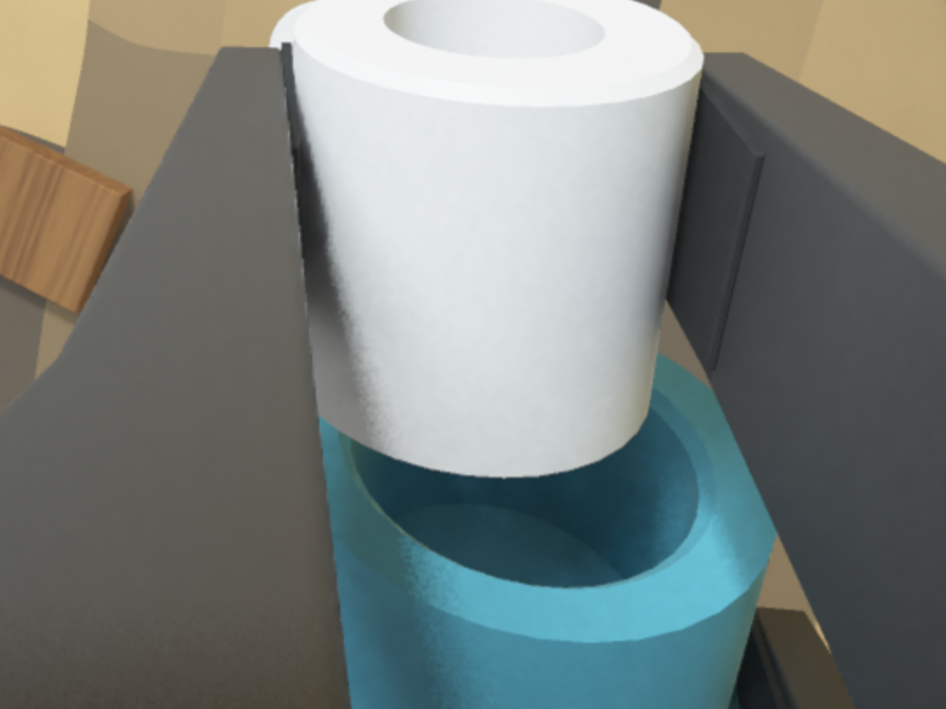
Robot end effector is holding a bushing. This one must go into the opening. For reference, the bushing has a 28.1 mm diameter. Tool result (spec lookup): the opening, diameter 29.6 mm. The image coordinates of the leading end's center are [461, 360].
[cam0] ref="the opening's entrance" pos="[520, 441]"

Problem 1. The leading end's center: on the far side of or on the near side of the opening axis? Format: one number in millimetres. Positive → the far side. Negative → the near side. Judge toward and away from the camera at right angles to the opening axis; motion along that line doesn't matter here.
-7
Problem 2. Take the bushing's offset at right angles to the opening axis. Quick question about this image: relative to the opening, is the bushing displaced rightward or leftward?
It's displaced leftward.
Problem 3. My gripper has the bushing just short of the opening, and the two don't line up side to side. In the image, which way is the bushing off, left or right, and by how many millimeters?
Left, 6 mm
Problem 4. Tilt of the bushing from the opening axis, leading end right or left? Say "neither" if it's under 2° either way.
neither
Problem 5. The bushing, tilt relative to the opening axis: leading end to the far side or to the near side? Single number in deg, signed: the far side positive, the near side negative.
-5
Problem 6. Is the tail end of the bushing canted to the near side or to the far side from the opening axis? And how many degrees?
far side, 5°
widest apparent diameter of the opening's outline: 359 px
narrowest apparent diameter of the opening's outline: 227 px
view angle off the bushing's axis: 57°
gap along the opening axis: 13 mm
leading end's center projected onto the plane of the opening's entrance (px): [447, 482]
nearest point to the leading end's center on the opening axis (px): [538, 322]
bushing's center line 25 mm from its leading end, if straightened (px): [494, 75]
